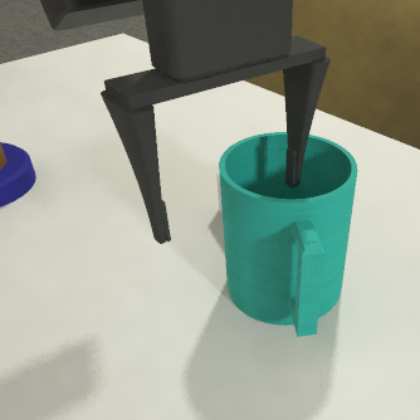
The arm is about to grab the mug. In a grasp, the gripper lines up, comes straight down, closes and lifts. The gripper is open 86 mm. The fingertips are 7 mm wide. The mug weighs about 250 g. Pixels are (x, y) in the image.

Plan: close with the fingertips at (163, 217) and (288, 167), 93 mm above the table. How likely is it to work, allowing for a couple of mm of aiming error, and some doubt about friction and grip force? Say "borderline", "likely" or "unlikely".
borderline
